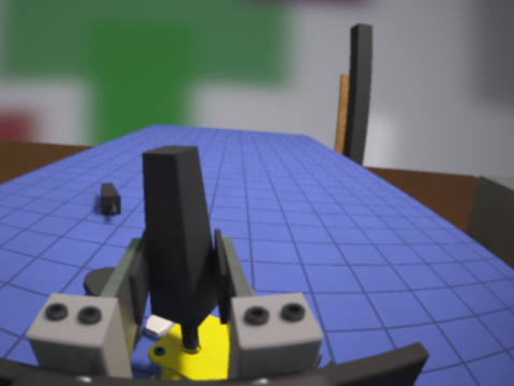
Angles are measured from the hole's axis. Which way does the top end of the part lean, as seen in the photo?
Left
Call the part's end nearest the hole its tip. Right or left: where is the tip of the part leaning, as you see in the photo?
right
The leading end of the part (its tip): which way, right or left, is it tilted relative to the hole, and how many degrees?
Right, 7°
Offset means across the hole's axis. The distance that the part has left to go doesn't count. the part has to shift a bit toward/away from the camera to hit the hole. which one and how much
toward, 1.8 mm
